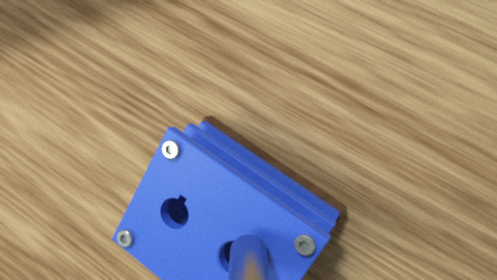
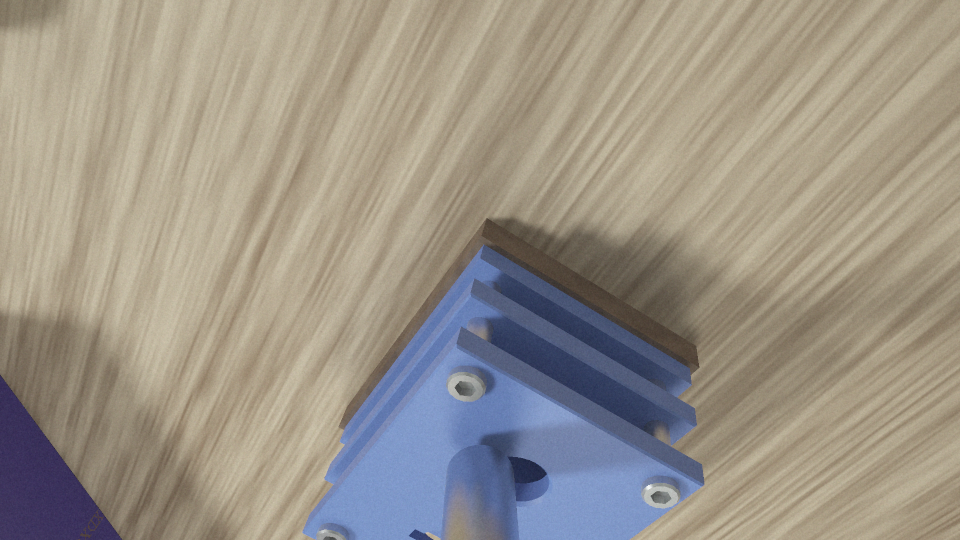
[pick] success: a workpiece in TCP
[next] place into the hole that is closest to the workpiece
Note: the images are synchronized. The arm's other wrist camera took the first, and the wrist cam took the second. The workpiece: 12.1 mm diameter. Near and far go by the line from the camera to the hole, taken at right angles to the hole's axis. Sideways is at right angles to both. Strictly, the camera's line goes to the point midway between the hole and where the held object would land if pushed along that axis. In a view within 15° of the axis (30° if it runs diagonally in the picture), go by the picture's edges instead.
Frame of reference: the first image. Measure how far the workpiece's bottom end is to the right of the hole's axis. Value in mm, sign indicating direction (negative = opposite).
1.0
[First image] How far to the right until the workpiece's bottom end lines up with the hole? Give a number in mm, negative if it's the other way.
-1.0
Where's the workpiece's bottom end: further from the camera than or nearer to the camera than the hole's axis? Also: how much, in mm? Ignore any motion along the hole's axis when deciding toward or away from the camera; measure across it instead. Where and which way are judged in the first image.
8.8 mm nearer
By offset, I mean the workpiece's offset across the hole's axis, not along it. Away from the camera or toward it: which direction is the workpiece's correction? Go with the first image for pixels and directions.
Away from the camera.
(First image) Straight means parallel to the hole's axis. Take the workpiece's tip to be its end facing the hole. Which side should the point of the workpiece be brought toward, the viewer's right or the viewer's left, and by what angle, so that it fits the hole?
The viewer's right, 20.1°
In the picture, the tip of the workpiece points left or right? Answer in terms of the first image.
left
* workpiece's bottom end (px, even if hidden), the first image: (248, 249)
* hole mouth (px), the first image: (235, 259)
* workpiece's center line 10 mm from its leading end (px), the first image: (248, 266)
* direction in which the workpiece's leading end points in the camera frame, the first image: [0.00, -0.26, 0.96]
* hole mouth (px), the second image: (515, 482)
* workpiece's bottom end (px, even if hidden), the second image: (480, 471)
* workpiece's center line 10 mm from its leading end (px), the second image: (480, 503)
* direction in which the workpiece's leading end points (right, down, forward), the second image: [0.00, -0.26, 0.96]
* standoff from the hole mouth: 3.7 mm
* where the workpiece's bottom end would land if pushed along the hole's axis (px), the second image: (483, 455)
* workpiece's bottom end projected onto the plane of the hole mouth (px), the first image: (252, 245)
